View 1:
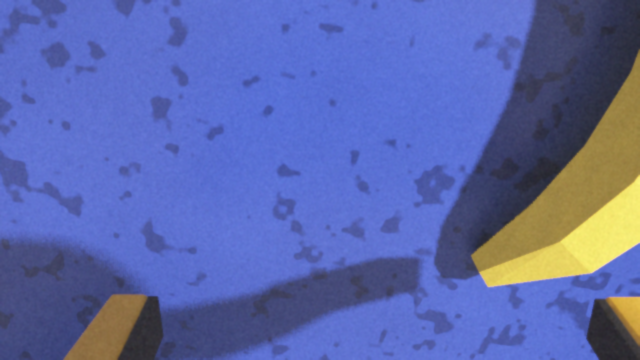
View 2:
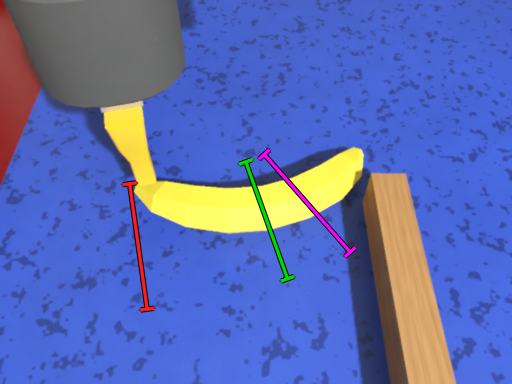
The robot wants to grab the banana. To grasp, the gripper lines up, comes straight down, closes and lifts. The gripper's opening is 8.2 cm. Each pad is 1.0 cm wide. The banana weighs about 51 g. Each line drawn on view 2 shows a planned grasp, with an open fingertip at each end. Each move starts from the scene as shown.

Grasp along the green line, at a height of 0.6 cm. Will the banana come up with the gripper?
Yes.

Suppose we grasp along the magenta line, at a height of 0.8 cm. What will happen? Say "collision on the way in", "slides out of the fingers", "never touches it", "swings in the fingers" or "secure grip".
secure grip
